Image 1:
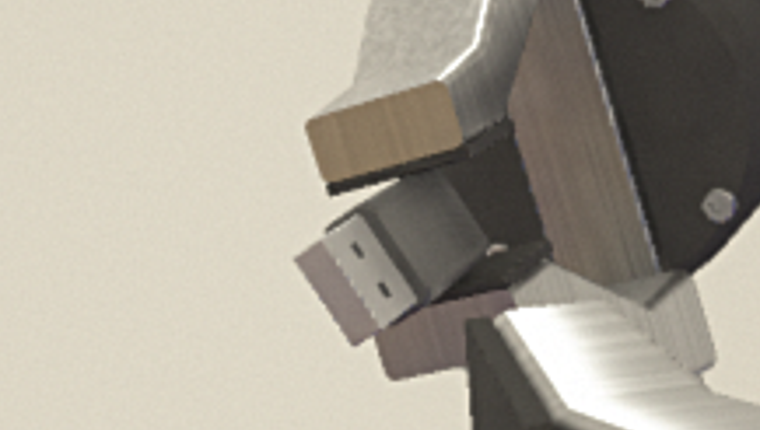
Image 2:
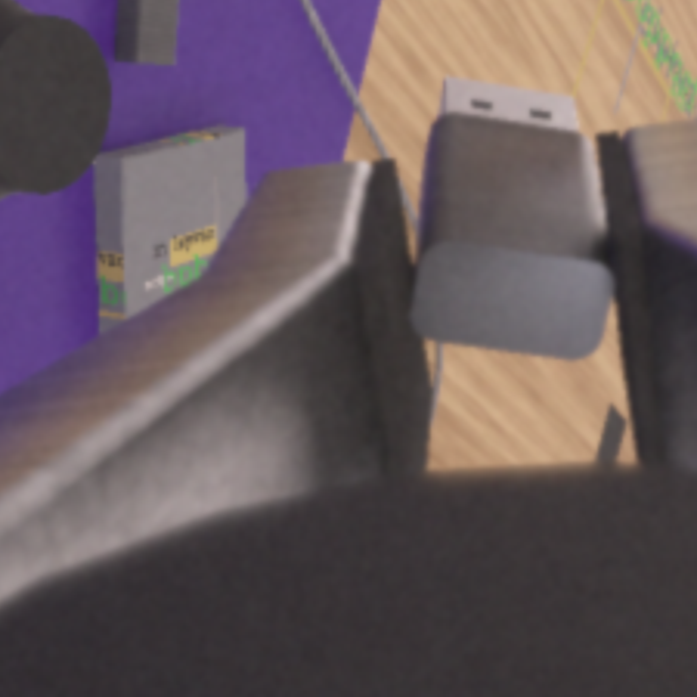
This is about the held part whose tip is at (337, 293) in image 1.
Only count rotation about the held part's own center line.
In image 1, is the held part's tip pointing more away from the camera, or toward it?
Toward
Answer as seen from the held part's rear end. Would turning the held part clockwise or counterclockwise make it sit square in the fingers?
Counterclockwise
